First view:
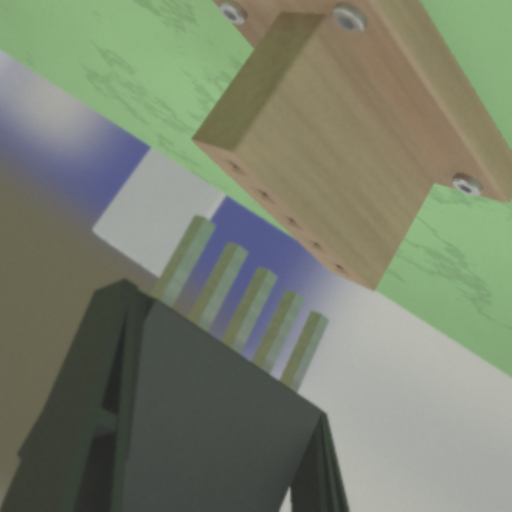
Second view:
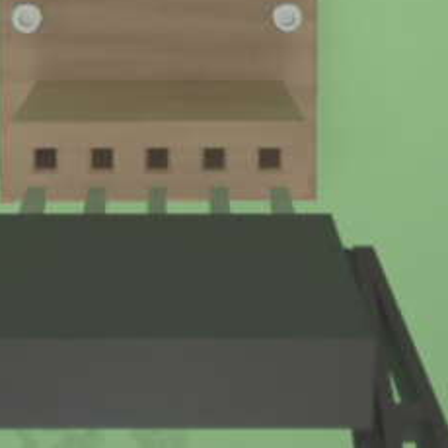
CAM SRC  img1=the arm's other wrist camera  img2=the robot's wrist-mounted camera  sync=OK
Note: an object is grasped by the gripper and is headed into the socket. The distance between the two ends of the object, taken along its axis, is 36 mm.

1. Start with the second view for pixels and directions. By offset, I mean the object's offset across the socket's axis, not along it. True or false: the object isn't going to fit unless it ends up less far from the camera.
True
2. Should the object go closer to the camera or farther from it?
Closer
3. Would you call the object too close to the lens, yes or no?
No
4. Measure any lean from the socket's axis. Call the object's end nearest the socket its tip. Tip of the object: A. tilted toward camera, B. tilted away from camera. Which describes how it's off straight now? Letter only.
A
